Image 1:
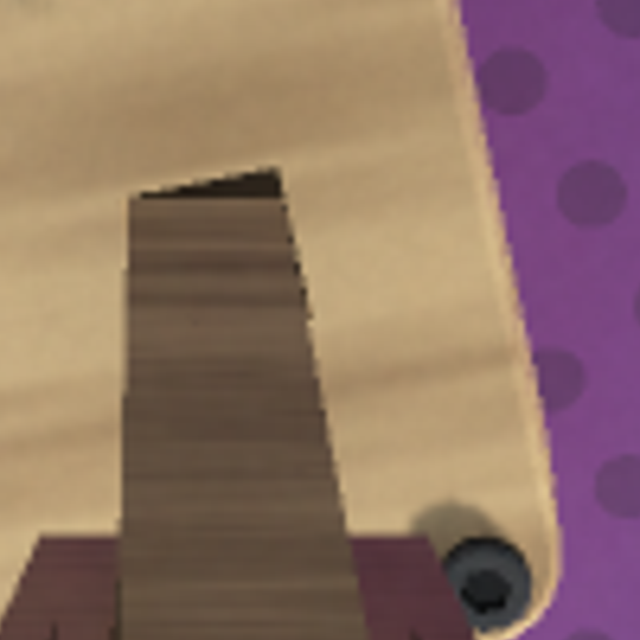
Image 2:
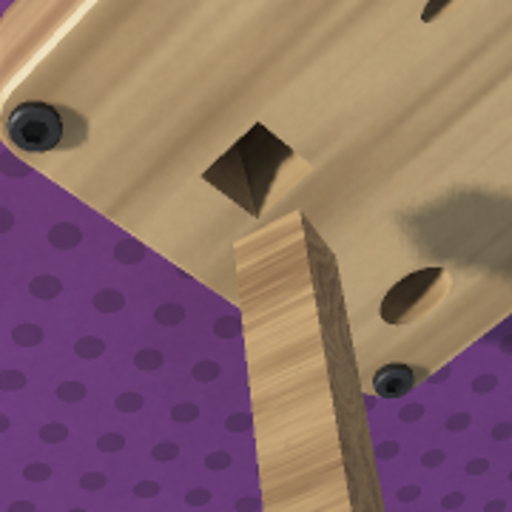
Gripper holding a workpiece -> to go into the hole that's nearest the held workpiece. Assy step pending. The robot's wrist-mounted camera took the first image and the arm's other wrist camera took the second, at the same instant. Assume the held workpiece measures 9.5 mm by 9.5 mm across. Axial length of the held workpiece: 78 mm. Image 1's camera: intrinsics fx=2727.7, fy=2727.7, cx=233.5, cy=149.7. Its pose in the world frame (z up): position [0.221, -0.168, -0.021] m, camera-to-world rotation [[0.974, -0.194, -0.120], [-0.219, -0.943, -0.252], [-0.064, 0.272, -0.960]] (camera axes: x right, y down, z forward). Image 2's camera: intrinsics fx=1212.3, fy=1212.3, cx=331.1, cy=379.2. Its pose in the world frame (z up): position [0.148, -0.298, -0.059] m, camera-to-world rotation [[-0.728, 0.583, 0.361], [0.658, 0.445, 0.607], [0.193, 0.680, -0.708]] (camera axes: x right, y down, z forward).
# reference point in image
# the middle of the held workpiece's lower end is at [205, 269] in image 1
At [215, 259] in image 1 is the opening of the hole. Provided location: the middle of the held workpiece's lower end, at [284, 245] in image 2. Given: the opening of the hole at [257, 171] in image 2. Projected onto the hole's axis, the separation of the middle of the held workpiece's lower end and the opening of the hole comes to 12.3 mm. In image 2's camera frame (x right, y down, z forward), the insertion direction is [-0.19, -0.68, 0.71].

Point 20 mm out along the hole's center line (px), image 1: [191, 364]
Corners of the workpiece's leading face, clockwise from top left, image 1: [139, 205], [272, 205], [270, 332], [139, 332]
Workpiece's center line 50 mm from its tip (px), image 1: [229, 590]
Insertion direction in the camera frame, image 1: [0.06, -0.27, 0.96]
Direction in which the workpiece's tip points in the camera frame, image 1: [-0.03, -0.24, 0.97]
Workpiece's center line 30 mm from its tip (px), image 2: [312, 429]
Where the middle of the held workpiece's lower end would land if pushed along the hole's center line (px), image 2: [269, 190]
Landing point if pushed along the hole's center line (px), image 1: [219, 210]
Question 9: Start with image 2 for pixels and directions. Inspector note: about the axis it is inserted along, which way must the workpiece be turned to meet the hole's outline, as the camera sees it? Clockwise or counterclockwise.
counterclockwise
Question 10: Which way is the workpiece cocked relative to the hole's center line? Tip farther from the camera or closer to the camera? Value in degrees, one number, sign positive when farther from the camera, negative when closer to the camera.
-4
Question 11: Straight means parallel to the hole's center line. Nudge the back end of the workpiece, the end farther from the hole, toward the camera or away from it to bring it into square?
Toward the camera
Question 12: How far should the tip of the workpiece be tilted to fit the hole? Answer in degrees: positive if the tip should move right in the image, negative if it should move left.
-5°
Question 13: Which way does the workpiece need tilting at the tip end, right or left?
Left
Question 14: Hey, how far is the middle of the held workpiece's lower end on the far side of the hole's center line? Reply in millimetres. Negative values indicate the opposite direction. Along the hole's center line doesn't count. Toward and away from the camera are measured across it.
3
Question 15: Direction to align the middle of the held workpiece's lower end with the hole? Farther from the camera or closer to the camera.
Closer
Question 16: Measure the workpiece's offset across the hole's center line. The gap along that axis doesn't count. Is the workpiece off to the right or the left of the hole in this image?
The right
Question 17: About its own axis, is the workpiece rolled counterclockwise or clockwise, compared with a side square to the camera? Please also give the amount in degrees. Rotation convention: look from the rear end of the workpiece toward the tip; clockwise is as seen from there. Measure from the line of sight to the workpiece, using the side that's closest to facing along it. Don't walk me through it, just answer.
Counterclockwise, 23°
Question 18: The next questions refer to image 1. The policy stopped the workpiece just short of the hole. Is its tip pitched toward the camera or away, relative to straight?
Its tip is pitched away from the camera.
